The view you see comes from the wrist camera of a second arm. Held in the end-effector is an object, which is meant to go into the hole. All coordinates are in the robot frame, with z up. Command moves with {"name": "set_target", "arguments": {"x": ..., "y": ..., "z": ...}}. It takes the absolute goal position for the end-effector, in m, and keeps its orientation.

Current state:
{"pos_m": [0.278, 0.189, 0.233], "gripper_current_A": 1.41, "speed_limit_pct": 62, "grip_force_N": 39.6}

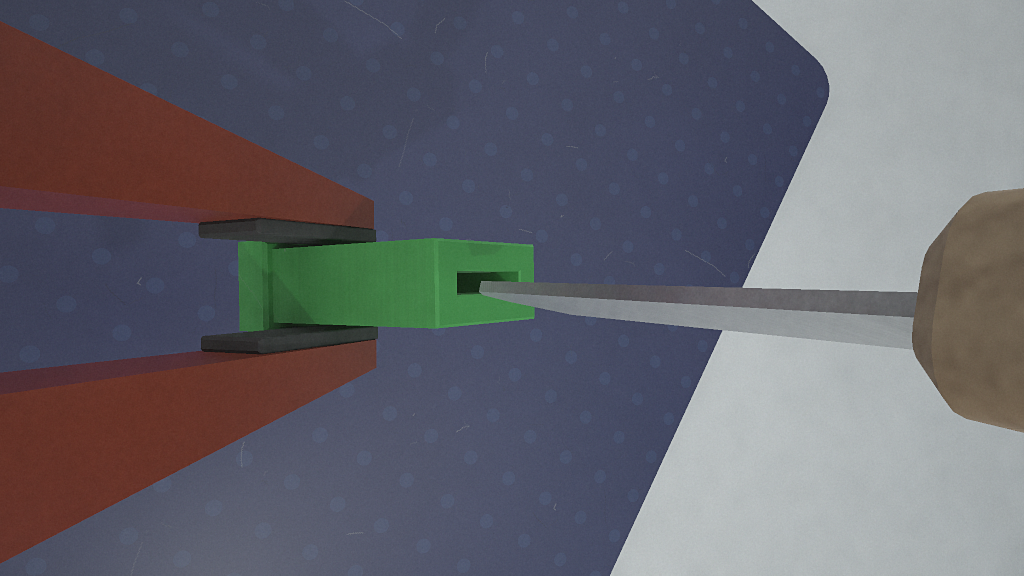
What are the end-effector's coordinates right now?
[0.278, 0.189, 0.233]
